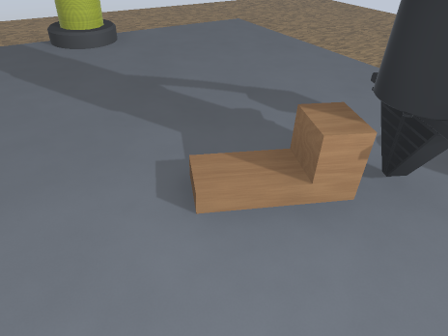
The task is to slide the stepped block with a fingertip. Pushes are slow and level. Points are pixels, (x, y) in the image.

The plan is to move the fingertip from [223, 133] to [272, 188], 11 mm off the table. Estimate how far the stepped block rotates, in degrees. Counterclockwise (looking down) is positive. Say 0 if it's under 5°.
43
